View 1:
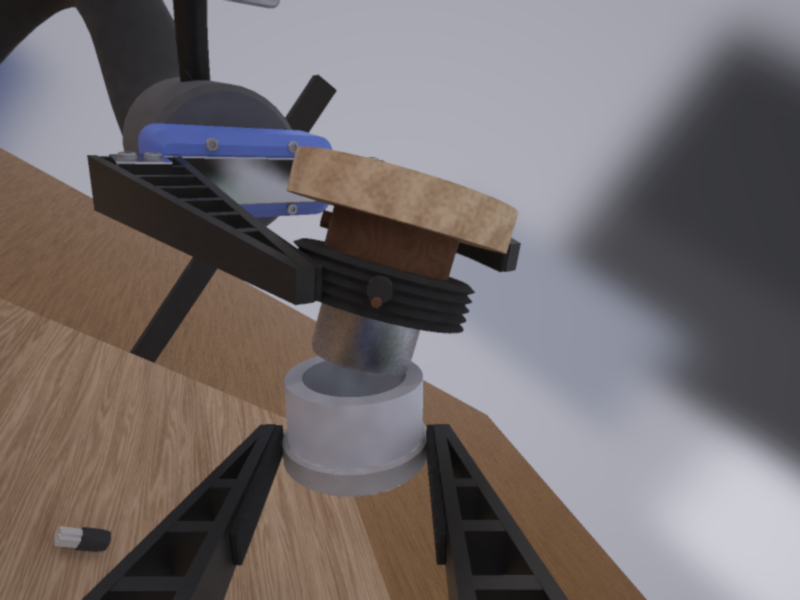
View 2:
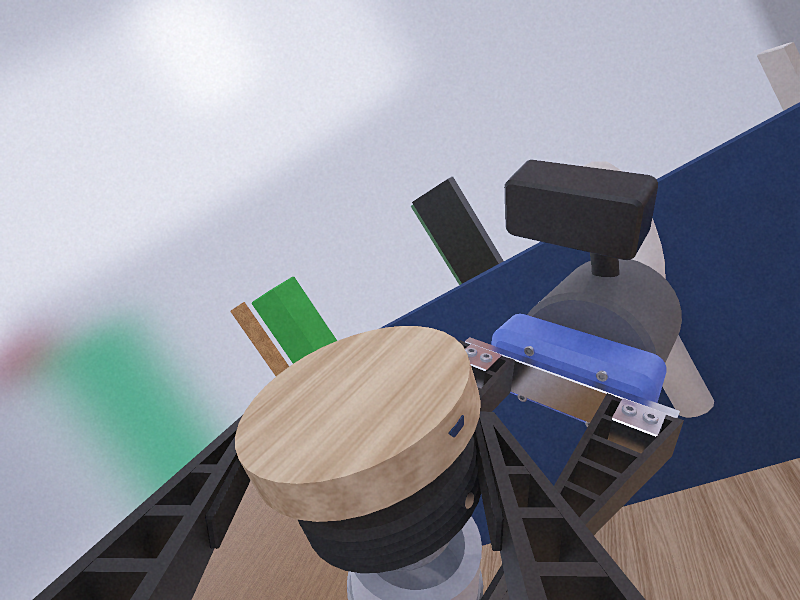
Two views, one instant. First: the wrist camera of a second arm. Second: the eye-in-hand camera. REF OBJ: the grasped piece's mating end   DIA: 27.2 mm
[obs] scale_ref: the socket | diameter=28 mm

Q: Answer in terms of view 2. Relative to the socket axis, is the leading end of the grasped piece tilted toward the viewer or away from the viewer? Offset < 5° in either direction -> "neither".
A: neither

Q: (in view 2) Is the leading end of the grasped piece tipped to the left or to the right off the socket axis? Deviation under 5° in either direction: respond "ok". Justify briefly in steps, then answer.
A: Leading end at [409, 528]
30 mm back along its center line: [375, 446]
If it were straight, that would be at [409, 448]
The difference has a component of 34.4 px to the left
At about 3.98 px/mm, that's 34.4 / 3.98 = 8.6 mm
Its tail end leans asin(8.6 / 30) = 17° that way, so its leading end points to the right
=> Right

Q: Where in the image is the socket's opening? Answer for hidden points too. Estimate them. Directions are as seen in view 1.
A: [354, 374]

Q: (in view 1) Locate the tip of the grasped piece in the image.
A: [359, 358]

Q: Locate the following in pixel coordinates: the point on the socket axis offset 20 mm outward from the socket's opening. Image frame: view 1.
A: [352, 303]

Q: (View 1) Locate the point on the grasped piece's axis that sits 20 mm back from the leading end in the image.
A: [379, 287]

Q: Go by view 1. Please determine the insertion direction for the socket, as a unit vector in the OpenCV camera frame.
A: [0.00, 0.97, 0.25]

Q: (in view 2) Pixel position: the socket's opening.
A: [414, 540]

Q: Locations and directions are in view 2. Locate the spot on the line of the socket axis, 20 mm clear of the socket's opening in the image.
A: [414, 490]

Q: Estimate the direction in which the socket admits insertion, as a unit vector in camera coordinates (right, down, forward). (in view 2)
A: [0.01, 0.88, 0.47]

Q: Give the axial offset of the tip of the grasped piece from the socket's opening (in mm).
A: 4.5

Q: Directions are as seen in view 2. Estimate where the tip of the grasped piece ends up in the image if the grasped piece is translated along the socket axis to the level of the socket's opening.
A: [409, 539]

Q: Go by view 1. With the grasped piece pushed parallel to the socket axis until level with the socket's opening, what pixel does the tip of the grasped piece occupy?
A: [359, 374]
